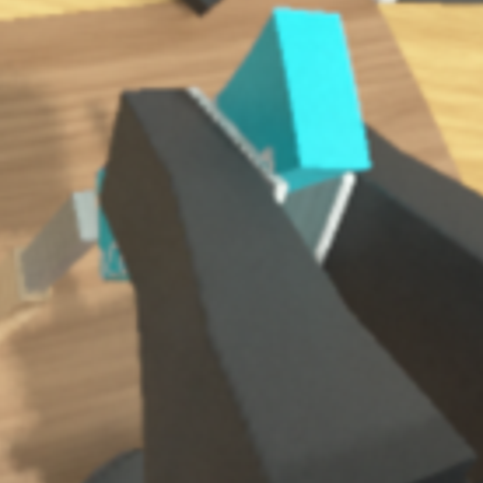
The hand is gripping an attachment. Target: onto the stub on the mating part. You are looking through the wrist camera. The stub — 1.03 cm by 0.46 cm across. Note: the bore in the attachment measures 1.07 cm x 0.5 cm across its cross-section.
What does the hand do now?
Tilt the attachment's back end 6 deg toward the top of the picture, pivoting on its leading end. Turn it 7 deg counterclockwise, as seen from its back end. Move the attachment 4 mm right and 13 mm toward the top of the picture. Then push it straight on.
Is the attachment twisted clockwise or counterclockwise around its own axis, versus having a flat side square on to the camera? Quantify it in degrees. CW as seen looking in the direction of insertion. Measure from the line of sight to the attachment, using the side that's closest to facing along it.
33 deg clockwise
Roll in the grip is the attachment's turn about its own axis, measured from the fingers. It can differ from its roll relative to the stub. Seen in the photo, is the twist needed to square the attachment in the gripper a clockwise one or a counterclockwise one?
It's a counterclockwise twist.
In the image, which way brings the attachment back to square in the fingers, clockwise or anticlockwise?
anticlockwise
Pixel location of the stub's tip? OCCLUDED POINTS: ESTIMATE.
(87, 215)
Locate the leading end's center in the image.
(134, 225)
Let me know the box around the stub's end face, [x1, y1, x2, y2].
[73, 190, 102, 240]
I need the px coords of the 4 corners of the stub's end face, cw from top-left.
(73, 192), (93, 190), (102, 238), (81, 240)
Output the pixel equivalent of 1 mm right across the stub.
4.6
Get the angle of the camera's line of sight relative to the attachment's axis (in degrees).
26
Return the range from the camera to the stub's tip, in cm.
16.6 cm
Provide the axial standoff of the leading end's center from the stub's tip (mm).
30
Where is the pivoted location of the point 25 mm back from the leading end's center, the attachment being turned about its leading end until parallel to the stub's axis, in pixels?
(203, 160)
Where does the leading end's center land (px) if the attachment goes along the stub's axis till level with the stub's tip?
(75, 278)
